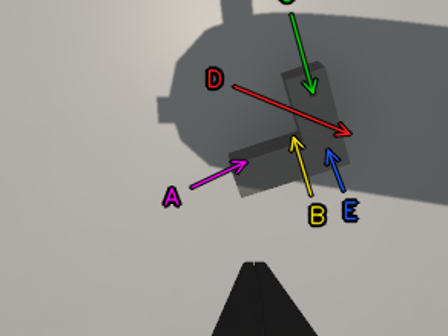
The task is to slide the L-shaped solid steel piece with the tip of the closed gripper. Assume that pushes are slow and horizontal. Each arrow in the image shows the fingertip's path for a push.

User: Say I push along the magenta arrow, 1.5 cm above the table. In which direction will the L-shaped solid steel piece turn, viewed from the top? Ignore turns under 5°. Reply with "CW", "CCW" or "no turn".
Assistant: no turn
